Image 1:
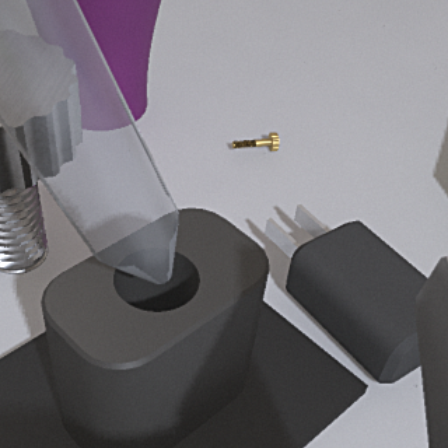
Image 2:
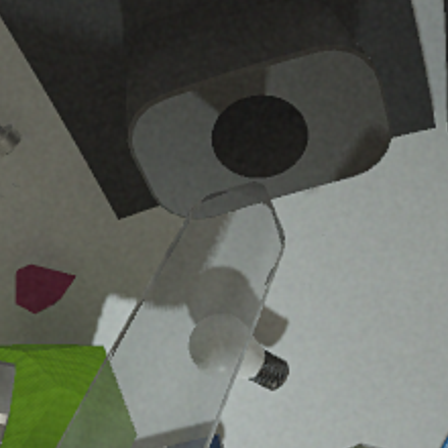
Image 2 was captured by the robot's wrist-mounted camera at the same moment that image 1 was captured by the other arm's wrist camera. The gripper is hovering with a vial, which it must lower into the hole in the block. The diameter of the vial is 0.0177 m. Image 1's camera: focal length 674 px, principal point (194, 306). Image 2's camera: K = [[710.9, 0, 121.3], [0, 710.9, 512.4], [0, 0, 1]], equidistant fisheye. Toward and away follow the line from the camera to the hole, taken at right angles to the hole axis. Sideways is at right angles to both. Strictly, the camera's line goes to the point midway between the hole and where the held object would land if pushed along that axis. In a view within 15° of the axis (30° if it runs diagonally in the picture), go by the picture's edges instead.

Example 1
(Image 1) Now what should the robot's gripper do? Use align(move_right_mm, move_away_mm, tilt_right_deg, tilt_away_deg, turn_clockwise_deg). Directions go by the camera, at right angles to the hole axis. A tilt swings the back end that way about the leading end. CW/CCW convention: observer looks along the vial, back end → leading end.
align(-1.0, 7.3, 20, 7, 0)
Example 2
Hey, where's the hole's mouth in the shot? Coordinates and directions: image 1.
(156, 278)
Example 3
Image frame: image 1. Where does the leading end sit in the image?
(161, 275)
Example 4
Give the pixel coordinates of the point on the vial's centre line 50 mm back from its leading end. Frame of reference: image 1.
(46, 81)
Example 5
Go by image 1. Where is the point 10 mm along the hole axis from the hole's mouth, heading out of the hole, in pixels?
(157, 246)
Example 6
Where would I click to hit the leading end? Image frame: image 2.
(256, 191)
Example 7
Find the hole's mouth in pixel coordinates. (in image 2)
(260, 137)
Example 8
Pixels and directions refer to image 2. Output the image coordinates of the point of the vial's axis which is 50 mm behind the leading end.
(173, 364)
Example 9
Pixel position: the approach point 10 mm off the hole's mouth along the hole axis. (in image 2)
(268, 162)
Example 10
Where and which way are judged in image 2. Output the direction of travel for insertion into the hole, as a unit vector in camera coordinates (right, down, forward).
[-0.01, -0.85, 0.53]
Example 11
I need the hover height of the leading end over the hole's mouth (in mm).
9.0 mm
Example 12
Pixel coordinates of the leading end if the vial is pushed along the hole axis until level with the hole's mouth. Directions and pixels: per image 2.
(249, 168)
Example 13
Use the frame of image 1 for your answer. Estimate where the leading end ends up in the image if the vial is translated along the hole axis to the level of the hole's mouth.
(160, 303)
